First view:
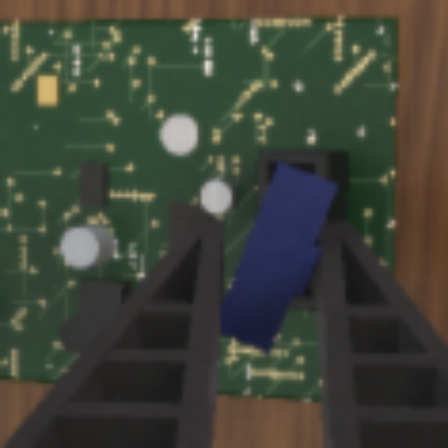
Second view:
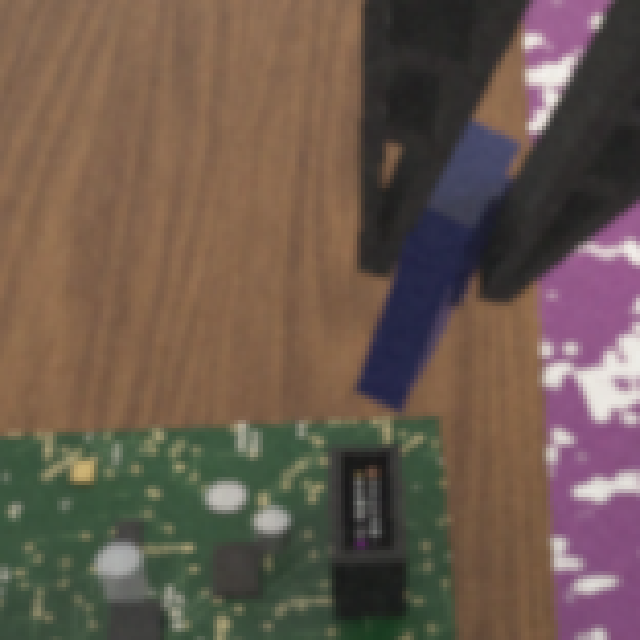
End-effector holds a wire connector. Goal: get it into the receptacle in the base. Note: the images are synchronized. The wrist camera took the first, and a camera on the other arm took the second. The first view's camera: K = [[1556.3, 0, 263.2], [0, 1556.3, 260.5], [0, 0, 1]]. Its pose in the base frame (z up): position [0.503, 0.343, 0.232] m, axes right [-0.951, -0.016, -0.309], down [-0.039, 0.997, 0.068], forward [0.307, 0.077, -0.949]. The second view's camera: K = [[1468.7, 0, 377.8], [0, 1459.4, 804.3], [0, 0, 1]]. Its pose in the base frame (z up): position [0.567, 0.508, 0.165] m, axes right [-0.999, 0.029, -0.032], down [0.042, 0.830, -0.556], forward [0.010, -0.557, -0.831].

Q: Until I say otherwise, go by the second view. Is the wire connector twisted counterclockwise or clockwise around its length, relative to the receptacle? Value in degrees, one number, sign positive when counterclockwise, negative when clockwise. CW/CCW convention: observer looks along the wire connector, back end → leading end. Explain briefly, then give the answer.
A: Across its leading end, its midline runs from (376, 352) to (422, 373)
Matched to the receptacle, that would run from (375, 357) to (423, 367)
So it's rolled about 21° clockwise
Answer: -21

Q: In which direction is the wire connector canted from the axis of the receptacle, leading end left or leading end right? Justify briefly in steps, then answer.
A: Leading end at (399, 362)
20 mm back along its center line: (448, 231)
If it were straight, that would be at (396, 226)
The difference has a component of 51.6 px right
At about 8.49 px/mm, that's 51.6 / 8.49 = 6.1 mm
Its back end leans asin(6.1 / 20) = 18° that way, so its leading end points left
Answer: Left

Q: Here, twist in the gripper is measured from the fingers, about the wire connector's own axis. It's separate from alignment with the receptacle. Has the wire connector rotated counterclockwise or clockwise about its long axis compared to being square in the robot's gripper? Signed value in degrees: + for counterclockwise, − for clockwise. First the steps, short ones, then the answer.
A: Across its leading end, its midline runs from (376, 352) to (422, 373)
Square in the fingers, that would run from (375, 357) to (423, 367)
So it's rolled about 21° clockwise
Answer: -21
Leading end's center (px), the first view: (274, 241)
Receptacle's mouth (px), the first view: (290, 230)
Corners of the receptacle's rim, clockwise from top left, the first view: (267, 161), (315, 162), (312, 298), (265, 296)
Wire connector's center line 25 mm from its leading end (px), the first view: (274, 256)
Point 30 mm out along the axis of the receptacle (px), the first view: (221, 241)
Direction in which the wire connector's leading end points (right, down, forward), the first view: [0.01, -0.08, 1.00]
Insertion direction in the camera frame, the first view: [0.31, -0.07, 0.95]
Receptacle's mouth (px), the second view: (366, 500)
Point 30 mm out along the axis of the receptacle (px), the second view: (357, 327)
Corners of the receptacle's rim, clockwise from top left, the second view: (340, 453), (389, 451), (394, 549), (342, 551)
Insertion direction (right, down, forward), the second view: [0.03, 0.56, 0.83]
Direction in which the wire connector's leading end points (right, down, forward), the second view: [-0.27, 0.54, 0.80]
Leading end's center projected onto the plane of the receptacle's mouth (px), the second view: (403, 498)
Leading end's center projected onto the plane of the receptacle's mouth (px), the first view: (324, 231)

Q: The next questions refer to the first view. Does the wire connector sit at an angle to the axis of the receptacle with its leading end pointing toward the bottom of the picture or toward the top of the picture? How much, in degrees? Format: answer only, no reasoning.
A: Up, 4 deg
